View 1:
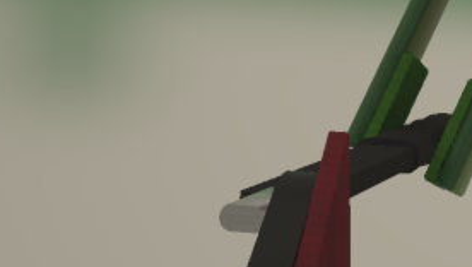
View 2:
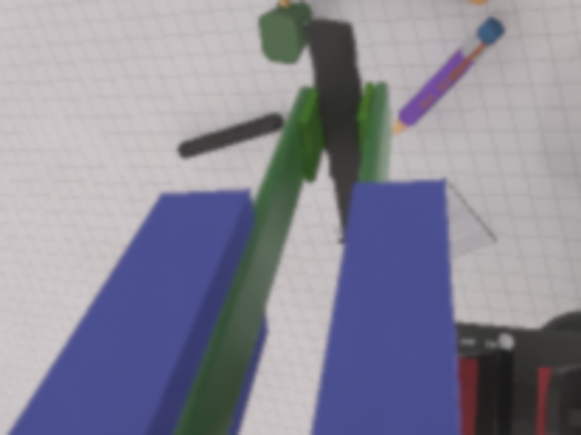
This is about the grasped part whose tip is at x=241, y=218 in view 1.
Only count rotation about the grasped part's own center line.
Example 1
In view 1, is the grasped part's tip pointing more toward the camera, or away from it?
toward
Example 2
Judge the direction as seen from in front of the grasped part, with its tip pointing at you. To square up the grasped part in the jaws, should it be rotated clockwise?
yes
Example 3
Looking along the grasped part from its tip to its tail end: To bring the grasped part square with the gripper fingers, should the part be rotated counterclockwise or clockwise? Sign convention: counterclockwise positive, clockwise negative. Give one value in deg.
-19
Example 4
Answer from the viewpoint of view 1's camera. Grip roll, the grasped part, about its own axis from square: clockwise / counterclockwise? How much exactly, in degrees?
counterclockwise, 19°
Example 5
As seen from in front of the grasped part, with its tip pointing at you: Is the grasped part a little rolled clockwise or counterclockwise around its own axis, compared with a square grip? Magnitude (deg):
counterclockwise, 19°
